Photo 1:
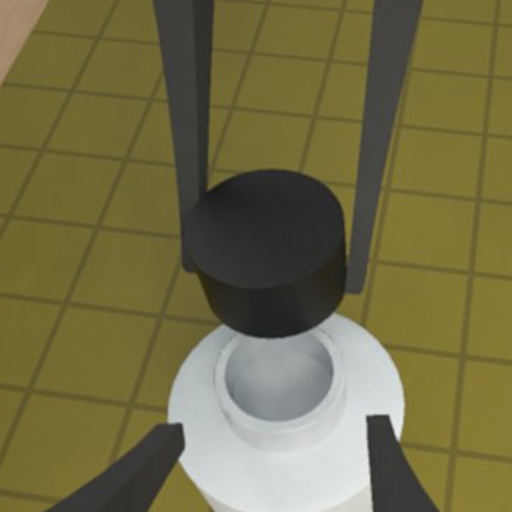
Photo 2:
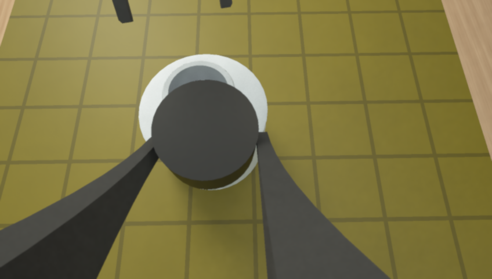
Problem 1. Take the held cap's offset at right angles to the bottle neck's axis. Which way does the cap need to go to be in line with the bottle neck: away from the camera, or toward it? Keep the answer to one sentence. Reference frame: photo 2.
It needs to go away from the camera.
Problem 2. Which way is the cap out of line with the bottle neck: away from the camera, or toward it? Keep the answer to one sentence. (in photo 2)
It is out of line toward the camera.
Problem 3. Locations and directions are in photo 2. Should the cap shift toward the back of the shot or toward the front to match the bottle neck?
Toward the back
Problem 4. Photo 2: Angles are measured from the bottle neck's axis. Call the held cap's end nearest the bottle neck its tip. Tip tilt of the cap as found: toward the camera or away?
As found, the tip is tilted 2.8° away from the camera.
